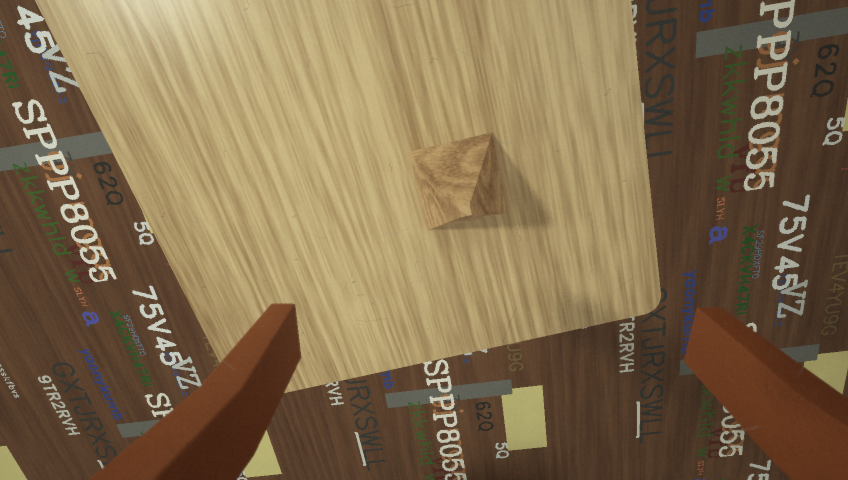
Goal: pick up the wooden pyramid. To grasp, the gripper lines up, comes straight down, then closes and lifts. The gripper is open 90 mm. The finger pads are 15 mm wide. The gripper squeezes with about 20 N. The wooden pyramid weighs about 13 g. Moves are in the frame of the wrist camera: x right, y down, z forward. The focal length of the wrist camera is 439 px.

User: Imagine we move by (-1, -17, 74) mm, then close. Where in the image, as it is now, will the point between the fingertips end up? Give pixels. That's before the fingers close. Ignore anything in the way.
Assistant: (460, 251)

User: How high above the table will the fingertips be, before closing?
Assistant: 27 mm

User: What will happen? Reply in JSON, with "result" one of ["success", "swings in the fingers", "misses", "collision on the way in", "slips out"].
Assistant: {"result": "misses"}
